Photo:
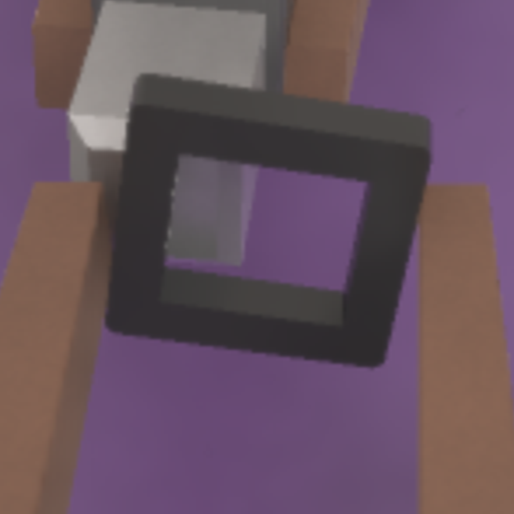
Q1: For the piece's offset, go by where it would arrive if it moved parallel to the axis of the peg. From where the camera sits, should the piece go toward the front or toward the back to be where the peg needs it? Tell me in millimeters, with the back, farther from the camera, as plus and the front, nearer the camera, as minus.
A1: +2.9 mm
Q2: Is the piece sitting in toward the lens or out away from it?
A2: in
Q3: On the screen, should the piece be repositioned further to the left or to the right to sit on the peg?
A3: It should be repositioned further to the left.
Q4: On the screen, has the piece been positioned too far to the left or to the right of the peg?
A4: It has been positioned too far to the right.
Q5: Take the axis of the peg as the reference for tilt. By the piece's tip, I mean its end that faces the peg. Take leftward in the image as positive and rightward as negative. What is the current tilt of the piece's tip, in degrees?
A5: 3°
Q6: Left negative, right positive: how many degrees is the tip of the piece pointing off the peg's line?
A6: -3°
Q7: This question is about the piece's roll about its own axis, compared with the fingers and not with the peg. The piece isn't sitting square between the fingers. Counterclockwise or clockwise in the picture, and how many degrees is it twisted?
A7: Clockwise, 10°
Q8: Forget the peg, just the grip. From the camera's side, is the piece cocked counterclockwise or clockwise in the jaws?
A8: clockwise
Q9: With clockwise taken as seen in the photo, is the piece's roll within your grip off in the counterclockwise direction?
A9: No
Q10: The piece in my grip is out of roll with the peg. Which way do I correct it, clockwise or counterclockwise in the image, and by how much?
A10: Counterclockwise, by 6°.
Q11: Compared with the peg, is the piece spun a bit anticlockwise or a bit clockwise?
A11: clockwise
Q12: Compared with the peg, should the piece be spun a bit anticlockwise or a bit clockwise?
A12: anticlockwise
